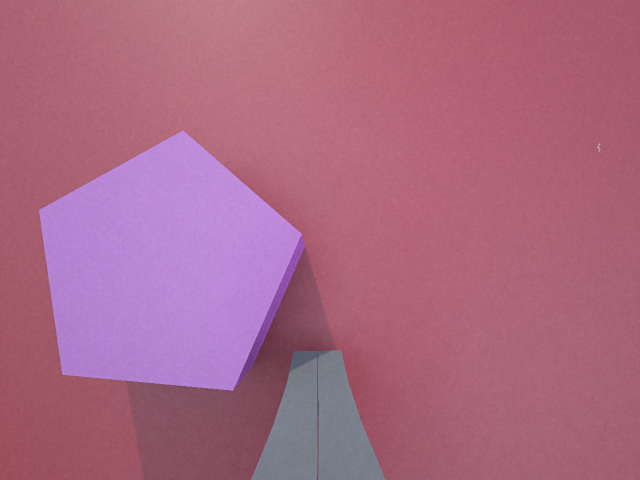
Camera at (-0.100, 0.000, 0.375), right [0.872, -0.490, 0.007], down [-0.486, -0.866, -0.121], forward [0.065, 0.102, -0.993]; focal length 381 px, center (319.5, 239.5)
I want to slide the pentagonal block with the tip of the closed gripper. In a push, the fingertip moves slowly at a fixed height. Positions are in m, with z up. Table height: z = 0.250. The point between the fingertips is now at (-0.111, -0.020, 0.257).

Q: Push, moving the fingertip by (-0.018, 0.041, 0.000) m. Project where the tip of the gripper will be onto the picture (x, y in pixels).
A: (201, 273)

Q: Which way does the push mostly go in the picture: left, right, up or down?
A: left

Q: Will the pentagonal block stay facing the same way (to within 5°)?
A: Yes.

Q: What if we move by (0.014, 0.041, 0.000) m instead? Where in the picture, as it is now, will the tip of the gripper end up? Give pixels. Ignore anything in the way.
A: (291, 221)

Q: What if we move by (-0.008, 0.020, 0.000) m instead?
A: (262, 316)
